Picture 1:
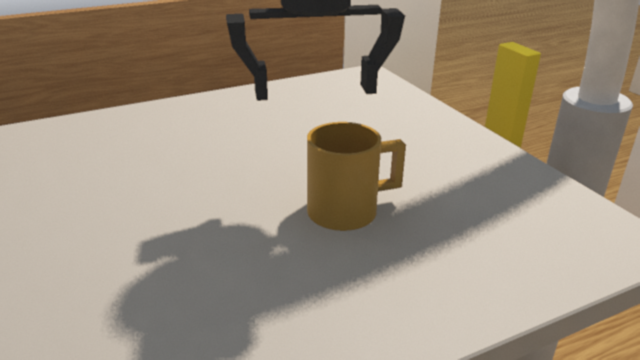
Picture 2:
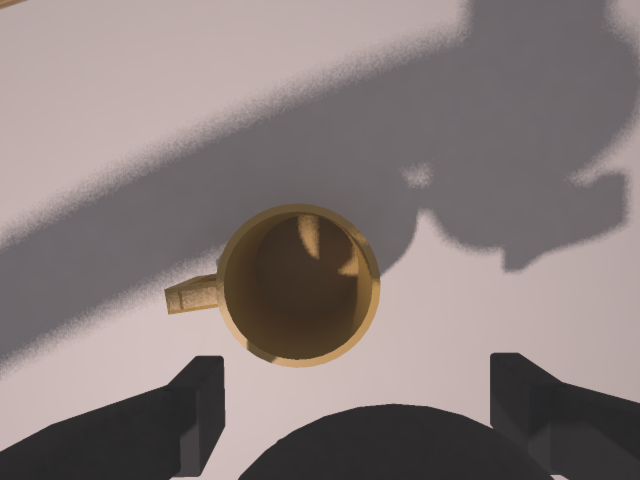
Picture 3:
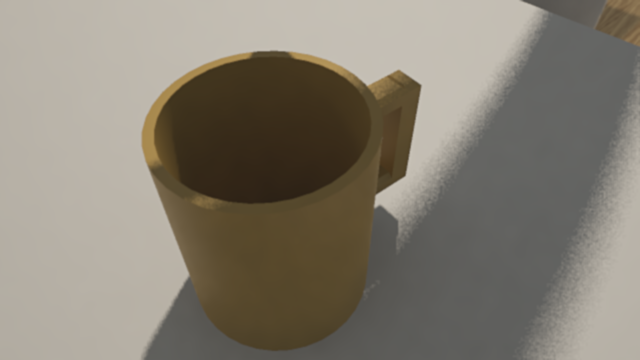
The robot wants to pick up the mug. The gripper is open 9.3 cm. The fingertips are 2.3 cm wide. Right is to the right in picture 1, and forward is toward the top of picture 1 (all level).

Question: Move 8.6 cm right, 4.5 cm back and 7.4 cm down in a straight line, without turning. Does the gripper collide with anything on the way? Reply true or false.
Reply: true
